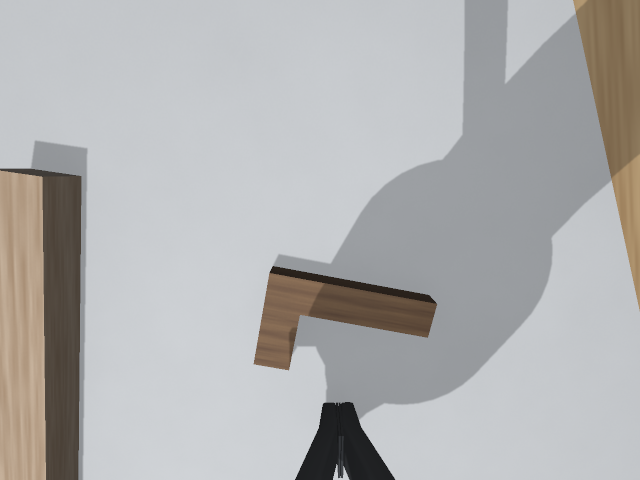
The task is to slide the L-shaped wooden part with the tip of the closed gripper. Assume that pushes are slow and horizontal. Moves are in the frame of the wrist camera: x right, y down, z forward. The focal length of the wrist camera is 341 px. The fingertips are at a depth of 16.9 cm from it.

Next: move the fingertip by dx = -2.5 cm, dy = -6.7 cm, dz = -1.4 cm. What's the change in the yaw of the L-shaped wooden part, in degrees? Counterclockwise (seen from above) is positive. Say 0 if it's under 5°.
-40

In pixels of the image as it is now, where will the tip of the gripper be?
[284, 289]

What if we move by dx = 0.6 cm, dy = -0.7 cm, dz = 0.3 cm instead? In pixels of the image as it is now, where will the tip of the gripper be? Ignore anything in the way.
[350, 404]

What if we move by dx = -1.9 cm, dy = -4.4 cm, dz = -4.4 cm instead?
[291, 365]

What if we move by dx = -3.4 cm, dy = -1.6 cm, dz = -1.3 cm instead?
[265, 401]

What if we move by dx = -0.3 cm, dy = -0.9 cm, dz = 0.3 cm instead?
[332, 401]
